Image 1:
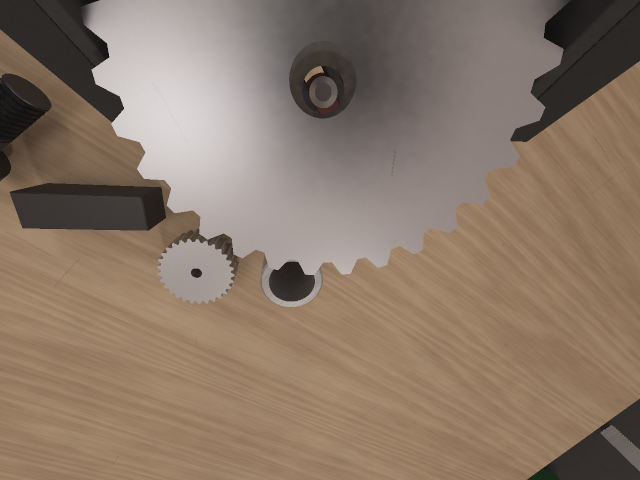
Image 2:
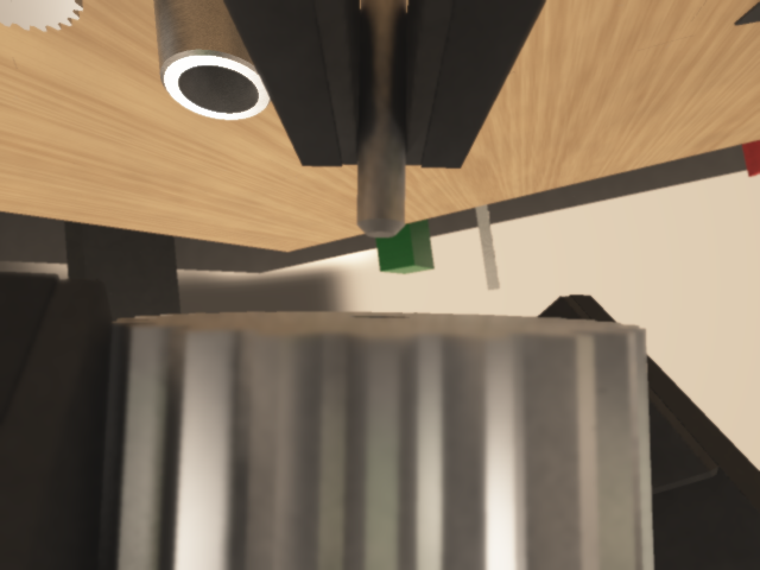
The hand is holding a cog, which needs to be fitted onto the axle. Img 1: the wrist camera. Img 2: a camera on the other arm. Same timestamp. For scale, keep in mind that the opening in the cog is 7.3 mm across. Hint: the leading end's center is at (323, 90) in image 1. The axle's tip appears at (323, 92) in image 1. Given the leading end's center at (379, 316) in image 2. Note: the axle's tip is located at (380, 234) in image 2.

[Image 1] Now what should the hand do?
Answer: It's lined up and straight, so push it straight on.
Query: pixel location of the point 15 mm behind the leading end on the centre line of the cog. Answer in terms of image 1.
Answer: (322, 84)
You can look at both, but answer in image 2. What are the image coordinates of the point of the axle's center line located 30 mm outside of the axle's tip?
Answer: (377, 490)
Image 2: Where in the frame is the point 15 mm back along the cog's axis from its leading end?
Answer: (377, 445)
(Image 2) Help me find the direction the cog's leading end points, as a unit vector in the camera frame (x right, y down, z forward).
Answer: [0.01, -1.00, 0.06]
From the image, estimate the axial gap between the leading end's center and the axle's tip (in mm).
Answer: 10 mm
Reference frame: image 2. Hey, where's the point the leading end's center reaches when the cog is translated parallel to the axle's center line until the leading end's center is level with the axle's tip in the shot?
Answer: (380, 235)
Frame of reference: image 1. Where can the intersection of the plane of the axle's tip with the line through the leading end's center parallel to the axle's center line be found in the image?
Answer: (323, 93)
